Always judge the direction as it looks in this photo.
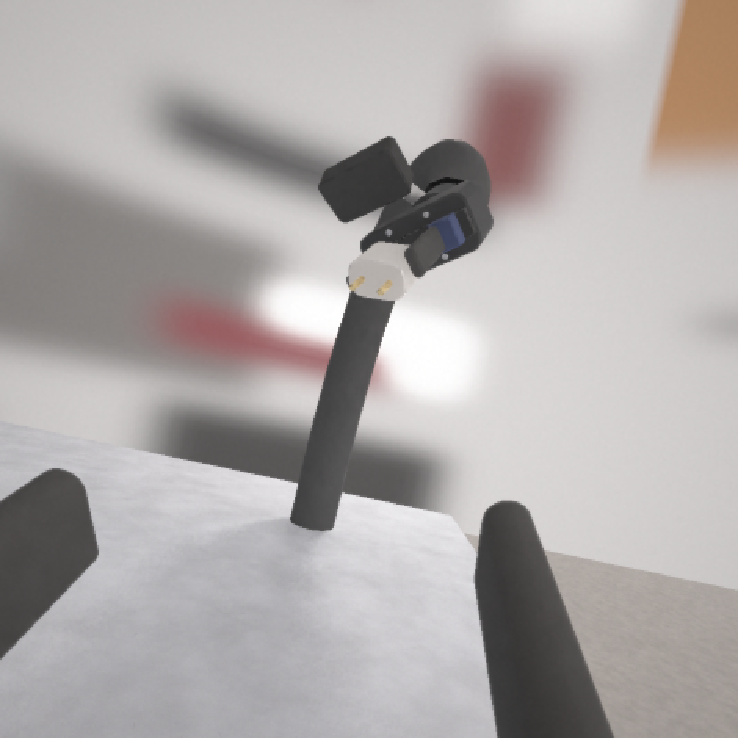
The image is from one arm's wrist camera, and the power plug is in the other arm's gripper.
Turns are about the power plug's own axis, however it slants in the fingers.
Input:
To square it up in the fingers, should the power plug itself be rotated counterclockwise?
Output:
Yes
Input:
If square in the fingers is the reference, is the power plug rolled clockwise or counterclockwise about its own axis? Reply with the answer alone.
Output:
Clockwise
